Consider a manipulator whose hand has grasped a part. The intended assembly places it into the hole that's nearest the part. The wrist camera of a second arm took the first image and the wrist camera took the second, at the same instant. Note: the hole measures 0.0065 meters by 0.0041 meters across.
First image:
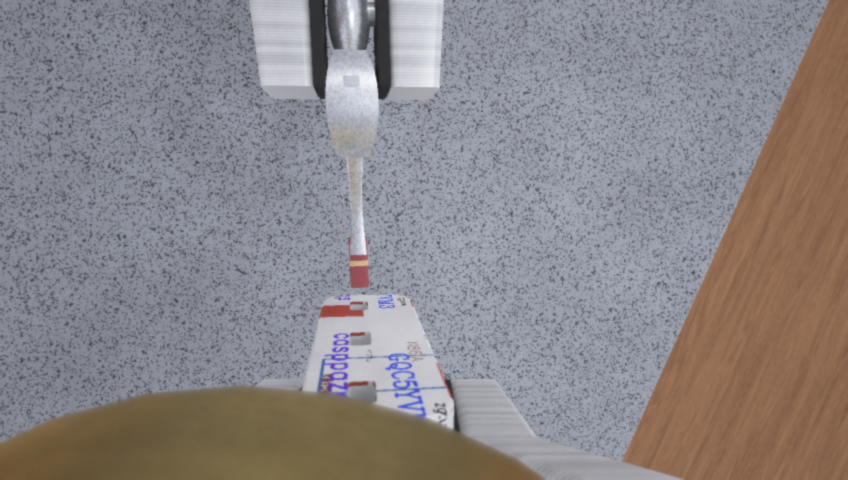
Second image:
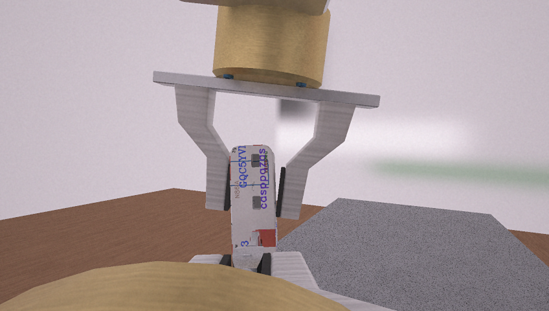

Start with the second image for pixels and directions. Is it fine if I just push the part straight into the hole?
No. Tilt the part's rear end 2° left and 2° toward the top of the picture, pivoting on its tip. Move the part 5.2 mm toward the bottom of the picture. Then push it straight in.
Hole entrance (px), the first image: (359, 305)
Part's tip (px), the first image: (359, 284)
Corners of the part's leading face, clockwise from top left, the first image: (350, 282), (368, 281), (369, 287), (350, 288)
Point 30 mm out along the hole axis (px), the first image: (359, 174)
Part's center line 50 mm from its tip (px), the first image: (349, 43)
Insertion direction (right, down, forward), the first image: [-0.02, 0.99, 0.16]
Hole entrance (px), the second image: (257, 245)
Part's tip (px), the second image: (256, 237)
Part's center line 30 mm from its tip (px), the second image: (251, 259)
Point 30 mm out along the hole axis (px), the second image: (250, 265)
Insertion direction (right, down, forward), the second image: [0.04, 0.06, 1.00]
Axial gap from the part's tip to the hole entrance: 6.3 mm
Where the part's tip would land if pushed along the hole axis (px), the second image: (257, 234)
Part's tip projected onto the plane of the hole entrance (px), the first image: (359, 312)
